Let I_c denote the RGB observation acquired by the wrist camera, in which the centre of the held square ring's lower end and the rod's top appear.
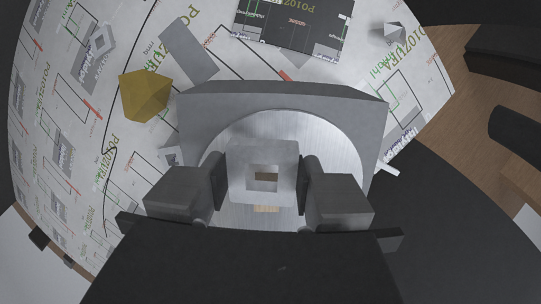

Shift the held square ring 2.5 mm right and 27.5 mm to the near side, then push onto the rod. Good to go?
No. That move goes the wrong way. Tilt the held square ring's tail end 5 deg right, pivoting on its leading end. Move the held square ring 2.5 mm right and 27.5 mm to the far side. Then slide it straight on.
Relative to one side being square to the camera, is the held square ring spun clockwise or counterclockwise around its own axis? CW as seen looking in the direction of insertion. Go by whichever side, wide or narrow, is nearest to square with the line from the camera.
counterclockwise
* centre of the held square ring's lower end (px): (263, 168)
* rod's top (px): (266, 202)
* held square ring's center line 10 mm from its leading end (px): (261, 177)
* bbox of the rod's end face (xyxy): [253, 191, 280, 212]
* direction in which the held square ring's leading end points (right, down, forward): [0.08, -0.44, 0.89]
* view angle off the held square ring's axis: 32 deg
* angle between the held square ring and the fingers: 4 deg
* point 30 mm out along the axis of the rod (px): (266, 235)
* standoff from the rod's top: 2.3 mm
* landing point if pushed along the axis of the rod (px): (263, 166)
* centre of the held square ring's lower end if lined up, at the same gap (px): (266, 204)
